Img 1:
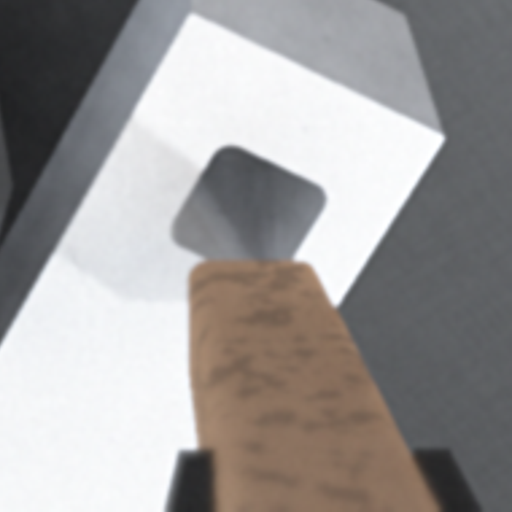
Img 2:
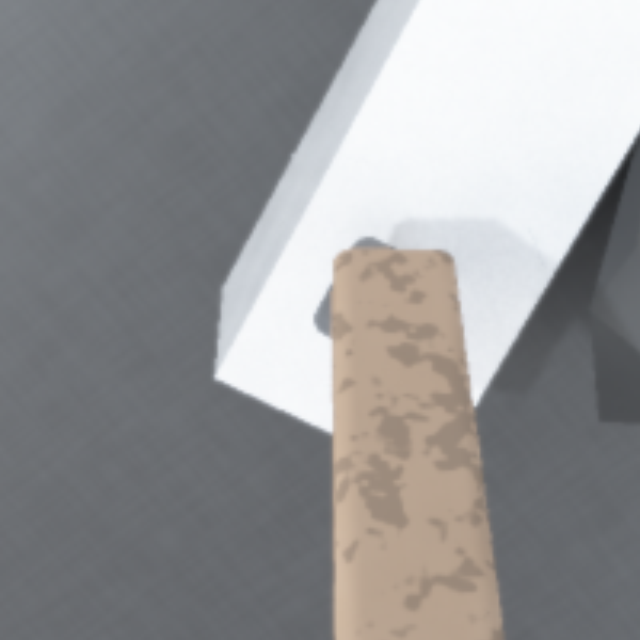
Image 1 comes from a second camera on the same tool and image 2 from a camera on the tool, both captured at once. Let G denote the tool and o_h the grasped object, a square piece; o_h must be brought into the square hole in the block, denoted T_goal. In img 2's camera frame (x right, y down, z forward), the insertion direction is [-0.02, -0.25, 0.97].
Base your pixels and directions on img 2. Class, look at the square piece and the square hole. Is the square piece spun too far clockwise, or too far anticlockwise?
anticlockwise

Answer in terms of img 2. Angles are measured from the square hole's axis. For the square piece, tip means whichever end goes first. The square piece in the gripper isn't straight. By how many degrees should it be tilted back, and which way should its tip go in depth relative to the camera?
18°, tip away from the camera

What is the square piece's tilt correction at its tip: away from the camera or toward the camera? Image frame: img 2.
The tip needs 18° away from the camera.

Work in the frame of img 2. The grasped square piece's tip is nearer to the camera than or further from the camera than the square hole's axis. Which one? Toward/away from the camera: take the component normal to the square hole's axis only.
nearer

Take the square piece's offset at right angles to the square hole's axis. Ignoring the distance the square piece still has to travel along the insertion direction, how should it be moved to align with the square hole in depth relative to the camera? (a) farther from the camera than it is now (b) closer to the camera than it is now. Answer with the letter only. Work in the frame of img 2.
a

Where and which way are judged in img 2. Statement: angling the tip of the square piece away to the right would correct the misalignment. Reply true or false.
false

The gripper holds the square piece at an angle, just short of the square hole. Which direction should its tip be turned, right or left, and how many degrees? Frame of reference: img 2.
Left, 6 degrees
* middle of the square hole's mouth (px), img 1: (248, 215)
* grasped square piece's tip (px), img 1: (253, 326)
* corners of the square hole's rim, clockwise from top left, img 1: (222, 137), (336, 191), (273, 291), (161, 238)
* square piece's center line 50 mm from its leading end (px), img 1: (299, 484)
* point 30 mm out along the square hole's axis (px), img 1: (258, 364)
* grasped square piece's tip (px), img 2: (392, 297)
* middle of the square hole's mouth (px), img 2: (383, 303)
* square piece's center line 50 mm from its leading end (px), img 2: (414, 632)
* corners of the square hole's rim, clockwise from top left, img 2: (360, 230), (461, 280), (406, 375), (306, 327)
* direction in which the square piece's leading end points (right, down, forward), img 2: [0.02, -0.55, 0.84]
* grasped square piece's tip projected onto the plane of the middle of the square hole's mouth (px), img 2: (382, 261)
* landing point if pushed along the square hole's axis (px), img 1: (249, 259)

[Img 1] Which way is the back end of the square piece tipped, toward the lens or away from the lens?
Toward the lens

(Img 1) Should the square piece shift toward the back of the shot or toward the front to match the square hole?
Toward the front

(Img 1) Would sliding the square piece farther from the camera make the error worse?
Yes
